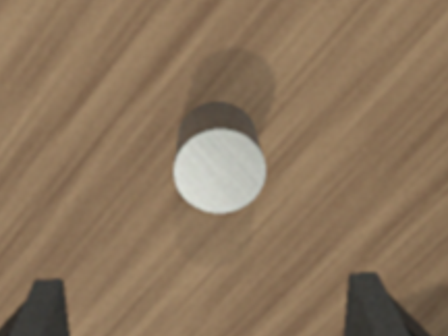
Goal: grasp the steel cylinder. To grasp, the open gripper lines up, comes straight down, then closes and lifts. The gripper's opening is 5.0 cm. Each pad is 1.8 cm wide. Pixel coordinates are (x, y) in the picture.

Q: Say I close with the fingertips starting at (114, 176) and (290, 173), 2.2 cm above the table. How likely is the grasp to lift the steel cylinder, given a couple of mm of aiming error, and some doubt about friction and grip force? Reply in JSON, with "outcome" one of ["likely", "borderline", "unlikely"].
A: {"outcome": "borderline"}
